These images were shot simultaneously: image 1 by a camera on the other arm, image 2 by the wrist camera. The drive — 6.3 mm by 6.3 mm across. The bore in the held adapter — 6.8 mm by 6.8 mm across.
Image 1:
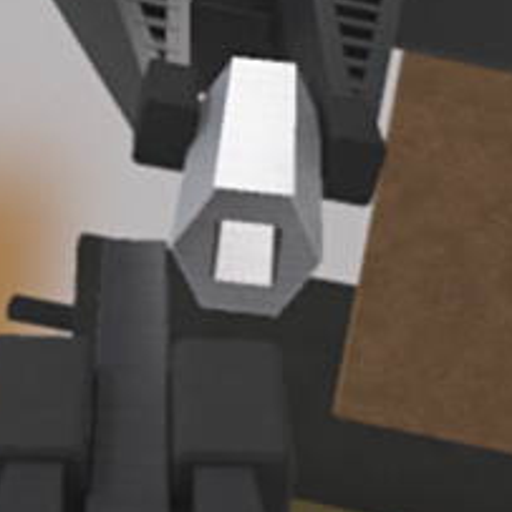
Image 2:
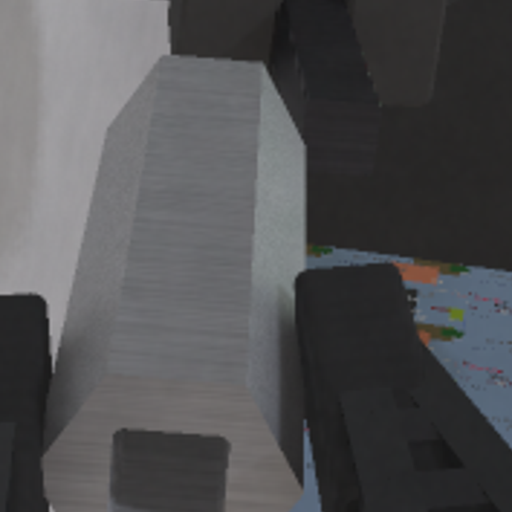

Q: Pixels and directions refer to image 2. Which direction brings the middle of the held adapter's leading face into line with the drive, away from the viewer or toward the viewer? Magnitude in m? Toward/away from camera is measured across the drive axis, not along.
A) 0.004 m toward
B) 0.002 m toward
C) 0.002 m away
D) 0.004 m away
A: D
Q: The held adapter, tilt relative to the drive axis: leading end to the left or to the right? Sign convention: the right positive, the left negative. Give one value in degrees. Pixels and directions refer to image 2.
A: +6
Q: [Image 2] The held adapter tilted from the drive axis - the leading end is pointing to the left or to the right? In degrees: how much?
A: Right, 6°
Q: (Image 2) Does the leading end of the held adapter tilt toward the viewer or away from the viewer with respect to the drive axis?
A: Toward
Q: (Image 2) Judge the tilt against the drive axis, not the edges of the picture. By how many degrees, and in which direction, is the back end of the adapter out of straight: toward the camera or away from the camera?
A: 2°, away from the camera
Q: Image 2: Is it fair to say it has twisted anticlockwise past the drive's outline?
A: Yes
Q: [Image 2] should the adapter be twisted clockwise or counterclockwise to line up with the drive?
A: clockwise
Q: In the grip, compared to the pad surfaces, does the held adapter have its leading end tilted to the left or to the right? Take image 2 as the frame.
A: Right
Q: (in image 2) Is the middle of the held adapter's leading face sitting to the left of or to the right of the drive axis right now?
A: Left
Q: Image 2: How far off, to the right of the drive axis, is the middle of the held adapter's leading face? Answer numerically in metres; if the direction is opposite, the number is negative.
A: -0.011
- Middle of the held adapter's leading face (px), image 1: (246, 253)
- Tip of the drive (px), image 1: (135, 266)
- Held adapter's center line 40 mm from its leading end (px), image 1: (257, 119)
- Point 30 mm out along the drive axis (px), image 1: (138, 142)
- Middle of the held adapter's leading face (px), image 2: (206, 135)
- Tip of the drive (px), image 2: (339, 137)
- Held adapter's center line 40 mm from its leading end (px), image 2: (171, 452)
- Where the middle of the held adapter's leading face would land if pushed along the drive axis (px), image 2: (204, 121)
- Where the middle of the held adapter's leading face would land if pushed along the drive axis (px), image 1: (247, 266)
